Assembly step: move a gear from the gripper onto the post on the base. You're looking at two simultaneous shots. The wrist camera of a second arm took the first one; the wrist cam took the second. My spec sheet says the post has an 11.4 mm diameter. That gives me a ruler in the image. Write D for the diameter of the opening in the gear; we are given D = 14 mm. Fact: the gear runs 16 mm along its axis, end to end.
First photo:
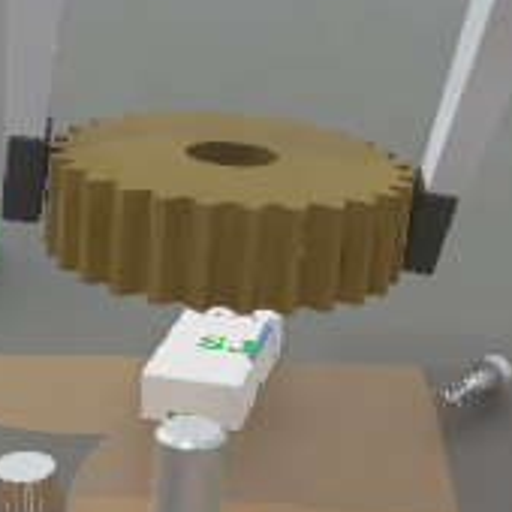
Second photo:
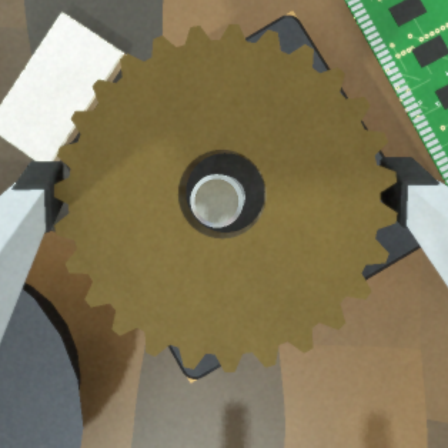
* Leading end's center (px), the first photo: [223, 250]
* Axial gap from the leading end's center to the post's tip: 30 mm
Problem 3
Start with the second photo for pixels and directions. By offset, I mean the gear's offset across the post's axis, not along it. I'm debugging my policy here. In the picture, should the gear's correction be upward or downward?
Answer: Downward
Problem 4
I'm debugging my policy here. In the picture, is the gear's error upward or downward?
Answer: Upward
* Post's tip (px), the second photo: [216, 200]
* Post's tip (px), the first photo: [191, 428]
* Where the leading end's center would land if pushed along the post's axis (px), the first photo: [208, 422]
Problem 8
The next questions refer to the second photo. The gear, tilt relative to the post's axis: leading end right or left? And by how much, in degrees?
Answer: 0.0°
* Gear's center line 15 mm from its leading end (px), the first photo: [231, 157]
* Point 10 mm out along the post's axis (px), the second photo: [214, 202]
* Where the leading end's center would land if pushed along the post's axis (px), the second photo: [230, 190]
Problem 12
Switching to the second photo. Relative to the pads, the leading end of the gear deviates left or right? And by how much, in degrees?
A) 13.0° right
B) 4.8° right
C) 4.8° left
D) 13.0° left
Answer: B
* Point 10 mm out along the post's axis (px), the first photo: [195, 371]
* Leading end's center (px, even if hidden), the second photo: [225, 192]
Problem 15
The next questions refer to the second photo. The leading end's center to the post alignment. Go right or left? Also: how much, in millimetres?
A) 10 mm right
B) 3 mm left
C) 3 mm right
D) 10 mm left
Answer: B
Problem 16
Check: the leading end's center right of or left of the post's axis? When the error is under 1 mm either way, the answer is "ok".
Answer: Right
